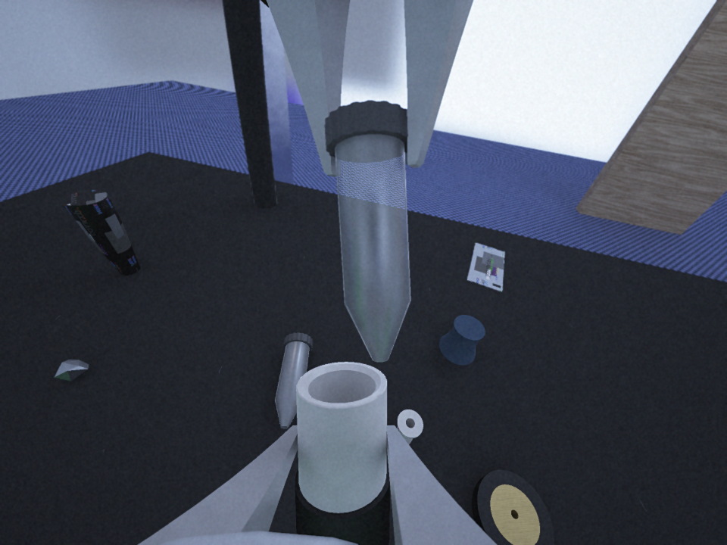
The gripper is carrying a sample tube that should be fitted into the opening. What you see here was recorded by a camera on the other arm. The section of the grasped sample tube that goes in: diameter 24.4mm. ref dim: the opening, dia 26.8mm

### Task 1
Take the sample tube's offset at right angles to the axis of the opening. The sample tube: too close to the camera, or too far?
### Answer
Too close
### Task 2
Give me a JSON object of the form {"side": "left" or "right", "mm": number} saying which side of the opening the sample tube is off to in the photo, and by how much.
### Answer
{"side": "right", "mm": 14.8}
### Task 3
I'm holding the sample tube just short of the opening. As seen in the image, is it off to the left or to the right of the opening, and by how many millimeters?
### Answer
To the right, 14.8 mm
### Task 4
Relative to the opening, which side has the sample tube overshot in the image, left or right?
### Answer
Right
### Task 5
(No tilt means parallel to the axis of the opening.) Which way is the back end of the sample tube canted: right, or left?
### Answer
It's canted left.
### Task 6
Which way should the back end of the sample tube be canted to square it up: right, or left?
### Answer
It should be canted right.
